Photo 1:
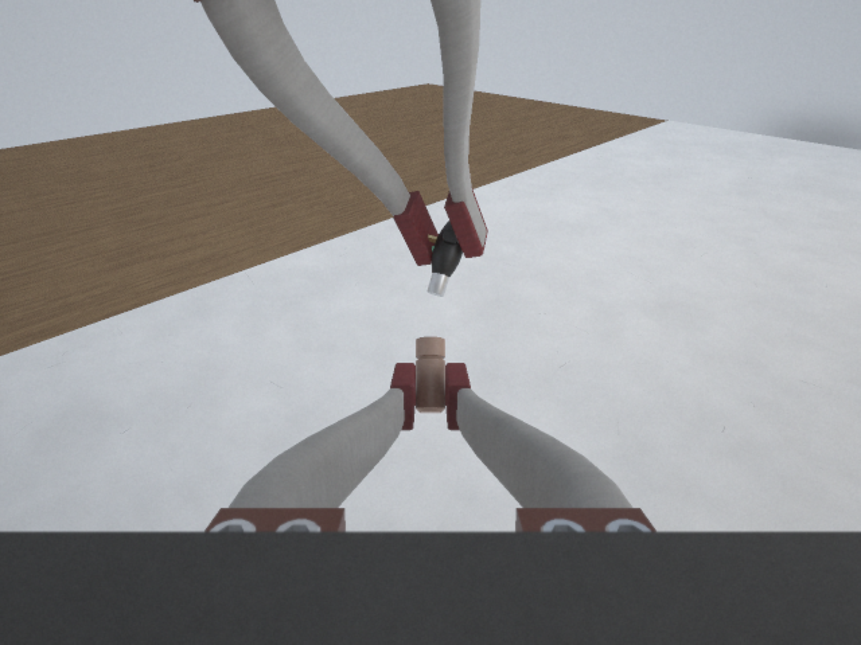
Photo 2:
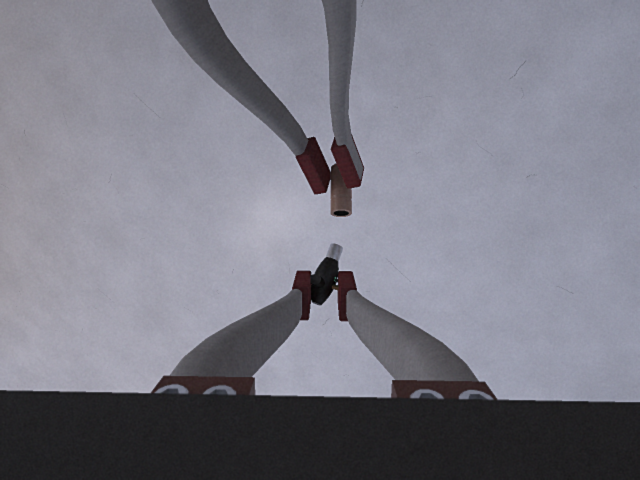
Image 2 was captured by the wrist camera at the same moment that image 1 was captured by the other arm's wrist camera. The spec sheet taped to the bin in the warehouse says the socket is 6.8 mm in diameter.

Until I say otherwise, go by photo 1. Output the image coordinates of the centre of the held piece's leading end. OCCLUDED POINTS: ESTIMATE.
(435, 294)
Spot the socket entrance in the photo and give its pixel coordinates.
(430, 339)
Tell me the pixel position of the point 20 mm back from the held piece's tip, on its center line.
(451, 238)
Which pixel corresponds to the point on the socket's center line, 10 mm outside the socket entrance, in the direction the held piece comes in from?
(430, 310)
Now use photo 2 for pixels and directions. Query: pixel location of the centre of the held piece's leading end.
(336, 246)
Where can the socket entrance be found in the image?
(341, 213)
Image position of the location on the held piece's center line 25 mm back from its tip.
(317, 299)
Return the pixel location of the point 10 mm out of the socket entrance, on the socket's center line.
(341, 234)
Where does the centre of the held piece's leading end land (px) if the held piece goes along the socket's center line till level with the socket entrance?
(336, 213)
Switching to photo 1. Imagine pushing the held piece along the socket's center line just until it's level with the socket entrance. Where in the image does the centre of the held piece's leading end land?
(435, 339)
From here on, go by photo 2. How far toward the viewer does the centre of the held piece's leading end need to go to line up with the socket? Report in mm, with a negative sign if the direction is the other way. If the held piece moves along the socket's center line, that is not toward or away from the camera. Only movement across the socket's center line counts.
-0.3
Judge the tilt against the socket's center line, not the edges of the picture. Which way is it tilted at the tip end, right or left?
right
